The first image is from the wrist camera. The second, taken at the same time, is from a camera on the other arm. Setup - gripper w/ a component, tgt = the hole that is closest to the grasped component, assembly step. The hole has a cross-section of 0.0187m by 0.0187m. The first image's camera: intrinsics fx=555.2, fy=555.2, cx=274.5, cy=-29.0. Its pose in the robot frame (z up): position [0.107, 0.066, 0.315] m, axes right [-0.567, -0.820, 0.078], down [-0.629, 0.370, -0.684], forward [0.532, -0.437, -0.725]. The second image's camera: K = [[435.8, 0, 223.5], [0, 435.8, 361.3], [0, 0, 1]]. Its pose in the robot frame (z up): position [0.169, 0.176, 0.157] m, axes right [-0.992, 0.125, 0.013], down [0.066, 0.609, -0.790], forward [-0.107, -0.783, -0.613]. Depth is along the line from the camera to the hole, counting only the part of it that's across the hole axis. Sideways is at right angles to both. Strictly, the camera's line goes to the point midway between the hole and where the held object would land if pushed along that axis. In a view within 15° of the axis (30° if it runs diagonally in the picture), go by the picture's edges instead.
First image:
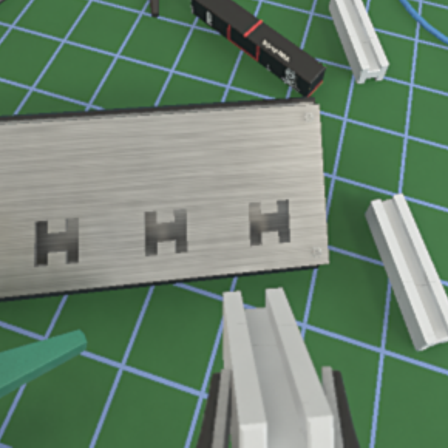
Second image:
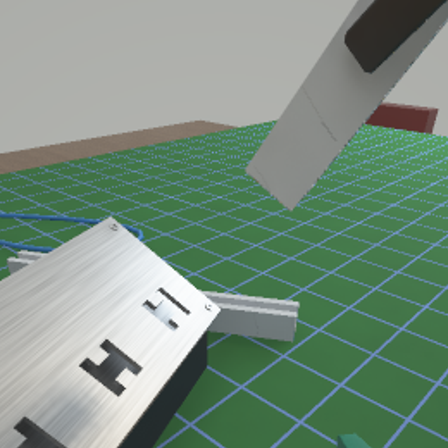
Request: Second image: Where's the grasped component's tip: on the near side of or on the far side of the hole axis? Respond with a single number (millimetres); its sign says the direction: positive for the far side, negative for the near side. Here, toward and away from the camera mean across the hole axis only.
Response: -15.6
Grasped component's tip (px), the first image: x=253, y=321
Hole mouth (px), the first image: x=269, y=222
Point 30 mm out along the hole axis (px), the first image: x=278, y=243
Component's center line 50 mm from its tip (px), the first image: x=275, y=421
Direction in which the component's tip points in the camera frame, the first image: [-0.14, 0.18, 0.97]
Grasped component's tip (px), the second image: x=275, y=184
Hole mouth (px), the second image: x=167, y=308
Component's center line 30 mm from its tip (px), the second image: x=342, y=95
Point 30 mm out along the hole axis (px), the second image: x=199, y=265
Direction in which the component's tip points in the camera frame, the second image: [-0.52, 0.54, 0.66]
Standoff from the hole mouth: 82.4 mm
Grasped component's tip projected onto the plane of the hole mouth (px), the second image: x=160, y=333
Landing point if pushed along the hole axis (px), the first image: x=236, y=237
